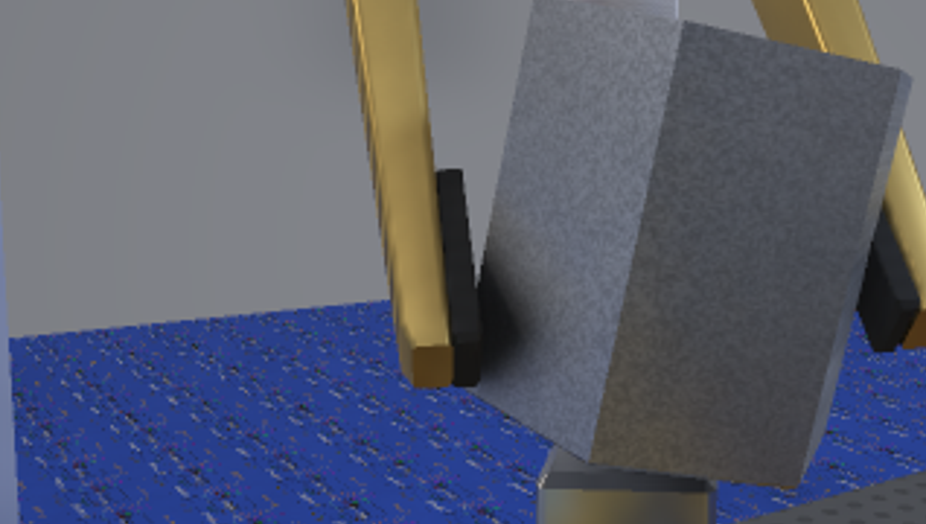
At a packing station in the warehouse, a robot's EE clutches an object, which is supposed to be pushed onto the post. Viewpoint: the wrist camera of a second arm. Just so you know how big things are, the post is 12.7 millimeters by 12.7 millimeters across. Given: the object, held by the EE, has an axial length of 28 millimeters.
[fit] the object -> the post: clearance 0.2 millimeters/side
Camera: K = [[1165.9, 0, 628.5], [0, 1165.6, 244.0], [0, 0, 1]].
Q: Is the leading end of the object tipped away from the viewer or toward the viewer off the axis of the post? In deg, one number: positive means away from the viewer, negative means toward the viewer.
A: 1
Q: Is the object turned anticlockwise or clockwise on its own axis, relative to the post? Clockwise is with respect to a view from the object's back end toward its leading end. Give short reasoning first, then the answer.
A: Across its leading end, its midline runs from (496, 368) to (811, 461)
Matched to the post, that would run from (486, 376) to (812, 450)
So it's rolled about 12° clockwise
Answer: Clockwise
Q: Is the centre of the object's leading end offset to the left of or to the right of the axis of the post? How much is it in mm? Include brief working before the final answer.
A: Leading end at (648, 413), post at (631, 448)
Gap along the axis ≈ 2.8 mm
Pushed straight on, it lands at (648, 450)
Its miss has a component of 16.5 px to the right
Scale that way ≈ 13.49 px/mm
Offset = 16.5 / 13.49 = 1.2 mm
Answer: 1.2 mm right
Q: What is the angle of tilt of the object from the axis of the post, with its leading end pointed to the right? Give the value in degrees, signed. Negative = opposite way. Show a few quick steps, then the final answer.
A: Leading end at (648, 413)
20 mm back along its center line: (707, 147)
If it were straight, that would be at (649, 141)
The difference has a component of 57.8 px to the right
At about 14.08 px/mm, that's 57.8 / 14.08 = 4.1 mm
Its back end leans asin(4.1 / 20) = 12° that way, so its leading end points to the left
Answer: -12
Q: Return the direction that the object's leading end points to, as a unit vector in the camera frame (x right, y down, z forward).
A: [-0.21, 0.97, 0.16]
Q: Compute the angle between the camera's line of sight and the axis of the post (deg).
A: 72
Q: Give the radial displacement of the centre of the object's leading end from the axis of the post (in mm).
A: 1.3
